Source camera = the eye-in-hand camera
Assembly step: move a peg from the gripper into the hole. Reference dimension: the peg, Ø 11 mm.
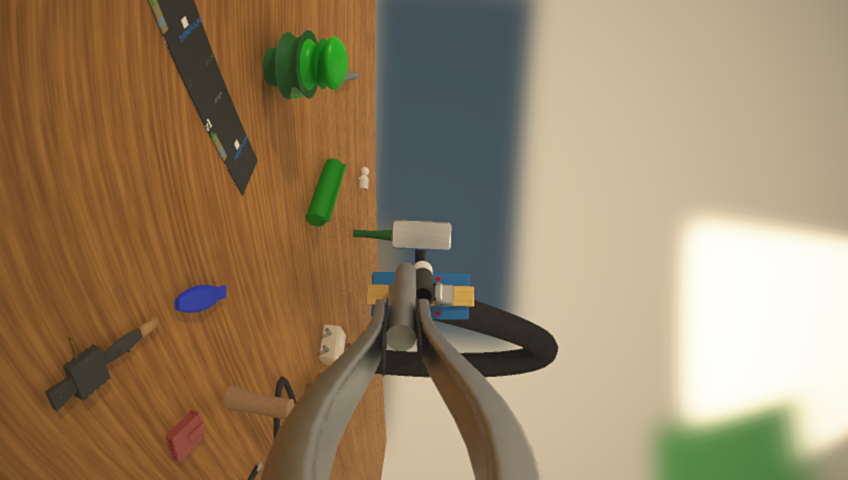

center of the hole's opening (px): [422, 296]
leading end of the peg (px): [405, 272]
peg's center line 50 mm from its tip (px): [403, 309]
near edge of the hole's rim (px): [423, 287]
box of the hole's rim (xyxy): [414, 288, 431, 304]
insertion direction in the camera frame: [0.00, -0.25, 0.97]
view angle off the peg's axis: 19 deg
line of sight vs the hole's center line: 24 deg
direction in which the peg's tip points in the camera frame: [0.00, -0.22, 0.97]
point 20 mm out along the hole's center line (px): [423, 309]
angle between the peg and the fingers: 2 deg
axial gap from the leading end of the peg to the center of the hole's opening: 27.2 mm
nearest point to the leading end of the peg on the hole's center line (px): [423, 314]
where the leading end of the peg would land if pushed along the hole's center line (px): [407, 257]
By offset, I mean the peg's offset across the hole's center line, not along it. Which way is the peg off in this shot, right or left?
It's off to the left.
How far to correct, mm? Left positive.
-10.4 mm
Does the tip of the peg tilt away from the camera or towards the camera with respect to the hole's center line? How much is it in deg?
away, 1 deg
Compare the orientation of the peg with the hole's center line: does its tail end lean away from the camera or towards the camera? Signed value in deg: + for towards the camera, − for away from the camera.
1
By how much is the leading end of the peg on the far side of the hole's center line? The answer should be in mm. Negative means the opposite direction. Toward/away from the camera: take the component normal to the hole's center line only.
-25.9
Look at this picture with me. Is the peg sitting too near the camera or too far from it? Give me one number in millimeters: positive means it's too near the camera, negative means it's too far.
+25.9 mm
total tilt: 1 deg
